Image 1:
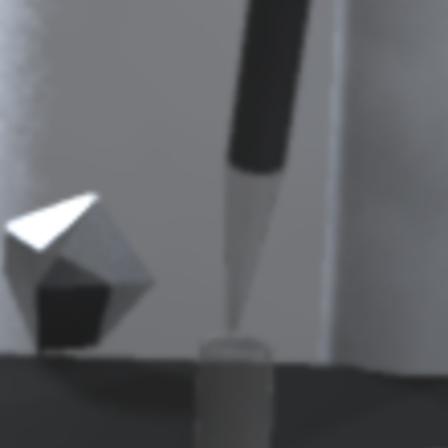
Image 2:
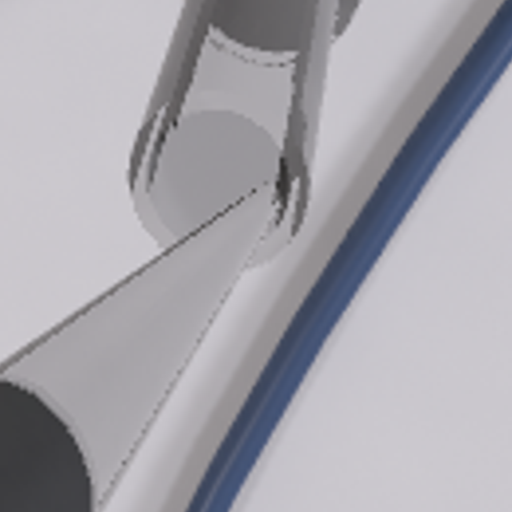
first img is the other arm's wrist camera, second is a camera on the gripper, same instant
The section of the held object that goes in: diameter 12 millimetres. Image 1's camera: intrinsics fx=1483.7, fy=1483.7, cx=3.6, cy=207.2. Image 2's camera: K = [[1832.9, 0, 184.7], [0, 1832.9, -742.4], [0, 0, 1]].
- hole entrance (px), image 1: (236, 344)
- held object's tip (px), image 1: (231, 329)
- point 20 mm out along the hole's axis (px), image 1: (241, 253)
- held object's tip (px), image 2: (269, 198)
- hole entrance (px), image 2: (218, 181)
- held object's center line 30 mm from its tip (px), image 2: (97, 384)
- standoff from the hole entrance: 2 mm
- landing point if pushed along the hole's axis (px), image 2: (271, 186)
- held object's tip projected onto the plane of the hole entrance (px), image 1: (231, 338)

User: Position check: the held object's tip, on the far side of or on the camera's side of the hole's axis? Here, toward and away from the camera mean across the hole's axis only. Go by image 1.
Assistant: far side

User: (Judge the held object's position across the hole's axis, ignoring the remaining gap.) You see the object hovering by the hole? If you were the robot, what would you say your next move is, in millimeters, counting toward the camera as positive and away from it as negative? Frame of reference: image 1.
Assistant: +4 mm

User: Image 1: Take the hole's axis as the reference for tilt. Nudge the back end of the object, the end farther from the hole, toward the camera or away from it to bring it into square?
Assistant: Away from it

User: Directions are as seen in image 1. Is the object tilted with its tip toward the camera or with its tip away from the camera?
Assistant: It's tilted 18° with its tip away from the camera.

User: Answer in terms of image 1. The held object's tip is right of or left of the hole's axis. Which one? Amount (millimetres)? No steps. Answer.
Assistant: left, 1 mm

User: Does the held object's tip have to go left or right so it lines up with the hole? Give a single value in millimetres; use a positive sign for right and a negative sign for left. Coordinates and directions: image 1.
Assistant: +1

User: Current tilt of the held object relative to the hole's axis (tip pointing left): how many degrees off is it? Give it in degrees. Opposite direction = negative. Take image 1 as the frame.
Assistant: +5

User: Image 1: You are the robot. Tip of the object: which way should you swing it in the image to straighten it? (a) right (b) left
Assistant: a
